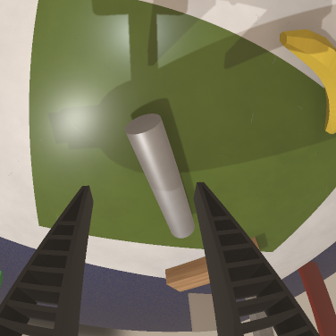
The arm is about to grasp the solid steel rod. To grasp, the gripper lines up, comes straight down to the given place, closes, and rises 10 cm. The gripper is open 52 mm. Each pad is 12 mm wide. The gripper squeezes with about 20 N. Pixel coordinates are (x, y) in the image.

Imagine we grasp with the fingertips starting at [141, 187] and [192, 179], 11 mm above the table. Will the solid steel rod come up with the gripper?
Yes
